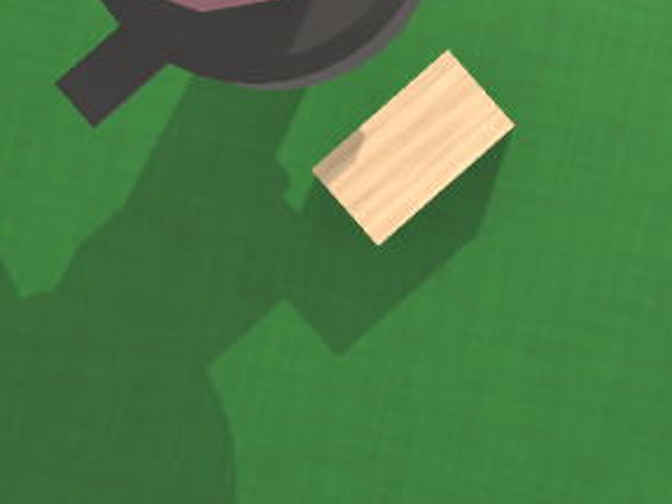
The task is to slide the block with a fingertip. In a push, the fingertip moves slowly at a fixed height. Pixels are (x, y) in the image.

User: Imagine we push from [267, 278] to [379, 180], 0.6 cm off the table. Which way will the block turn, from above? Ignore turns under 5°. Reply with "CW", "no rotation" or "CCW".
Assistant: no rotation
